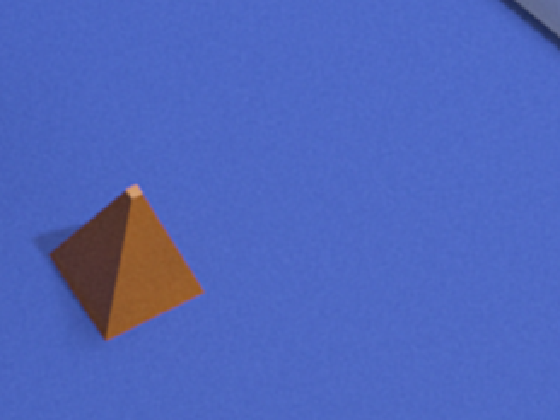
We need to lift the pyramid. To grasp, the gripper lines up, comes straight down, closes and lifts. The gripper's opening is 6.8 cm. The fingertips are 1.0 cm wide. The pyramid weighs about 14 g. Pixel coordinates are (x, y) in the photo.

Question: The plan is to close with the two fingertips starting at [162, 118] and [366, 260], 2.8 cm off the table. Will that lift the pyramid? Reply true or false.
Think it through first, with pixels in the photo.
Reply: Way in: clear.
Between the pads: nothing. They close 1.8 cm to the side of it.
Answer: false
